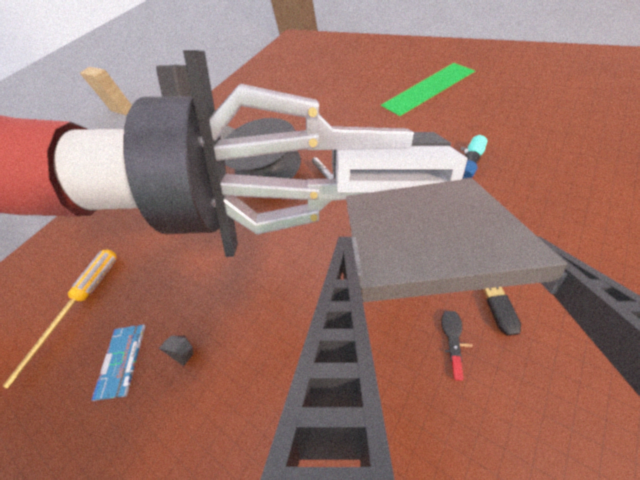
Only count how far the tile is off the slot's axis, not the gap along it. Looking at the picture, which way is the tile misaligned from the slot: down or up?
Up

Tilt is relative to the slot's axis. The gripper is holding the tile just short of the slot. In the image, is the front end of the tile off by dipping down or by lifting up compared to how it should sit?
up

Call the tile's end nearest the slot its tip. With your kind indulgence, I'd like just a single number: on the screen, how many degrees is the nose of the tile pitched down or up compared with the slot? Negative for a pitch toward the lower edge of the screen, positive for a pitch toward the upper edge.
+2°

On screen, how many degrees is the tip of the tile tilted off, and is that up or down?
2°, up

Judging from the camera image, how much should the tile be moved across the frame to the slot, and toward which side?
4.7 mm toward the right

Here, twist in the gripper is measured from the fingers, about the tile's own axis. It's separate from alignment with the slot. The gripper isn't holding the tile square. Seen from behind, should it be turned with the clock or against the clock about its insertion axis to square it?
It should be turned with the clock.

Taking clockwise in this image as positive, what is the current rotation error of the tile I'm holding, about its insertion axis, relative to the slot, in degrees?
-9°

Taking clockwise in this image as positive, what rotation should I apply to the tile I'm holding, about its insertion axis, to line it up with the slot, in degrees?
+9°
